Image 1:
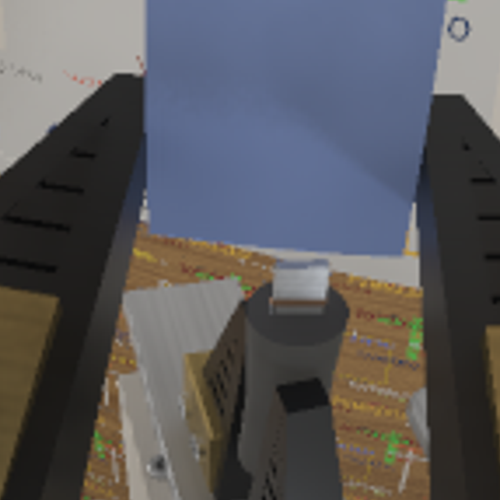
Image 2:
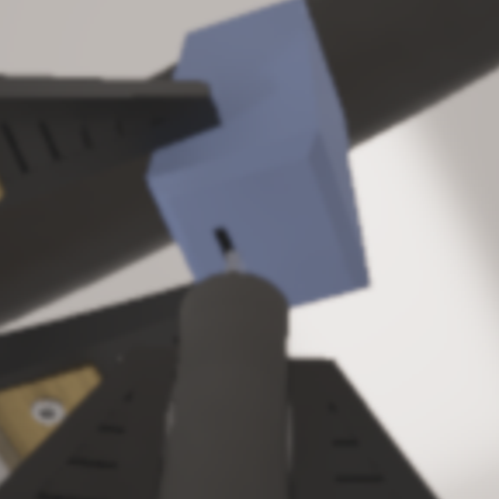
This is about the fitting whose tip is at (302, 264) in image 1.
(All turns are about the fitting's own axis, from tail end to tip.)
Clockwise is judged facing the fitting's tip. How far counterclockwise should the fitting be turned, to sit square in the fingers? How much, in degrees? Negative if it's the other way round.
14
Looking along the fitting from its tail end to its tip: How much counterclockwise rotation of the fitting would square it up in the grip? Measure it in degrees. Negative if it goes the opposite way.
-14
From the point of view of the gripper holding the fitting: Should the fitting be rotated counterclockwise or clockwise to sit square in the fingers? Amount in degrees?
Clockwise, 14°
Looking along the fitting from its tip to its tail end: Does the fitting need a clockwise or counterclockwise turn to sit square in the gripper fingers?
Counterclockwise
